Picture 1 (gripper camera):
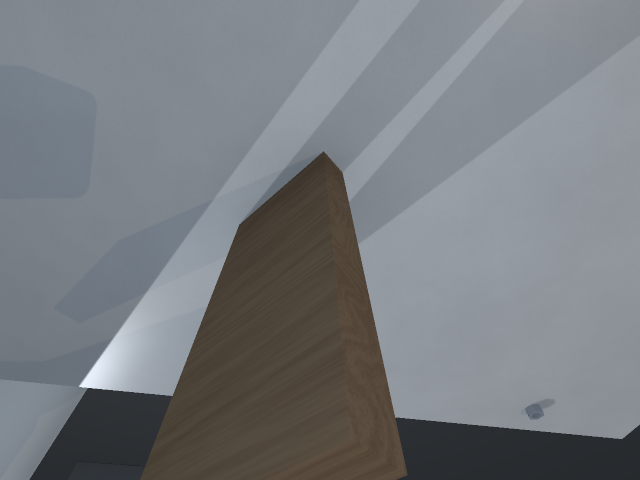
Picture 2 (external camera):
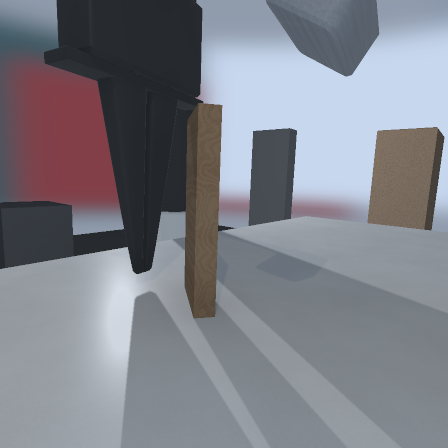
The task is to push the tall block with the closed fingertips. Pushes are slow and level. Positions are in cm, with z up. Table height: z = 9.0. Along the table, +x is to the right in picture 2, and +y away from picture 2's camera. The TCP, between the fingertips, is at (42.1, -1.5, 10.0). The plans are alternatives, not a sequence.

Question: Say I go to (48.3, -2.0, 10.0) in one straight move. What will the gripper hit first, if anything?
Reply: The tall block

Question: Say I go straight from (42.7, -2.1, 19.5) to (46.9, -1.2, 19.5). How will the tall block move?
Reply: It starts to tip over.

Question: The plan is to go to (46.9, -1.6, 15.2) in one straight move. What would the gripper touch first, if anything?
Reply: The tall block

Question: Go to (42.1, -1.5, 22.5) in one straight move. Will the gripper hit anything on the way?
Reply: No

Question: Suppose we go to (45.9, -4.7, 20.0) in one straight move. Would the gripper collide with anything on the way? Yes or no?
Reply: Yes
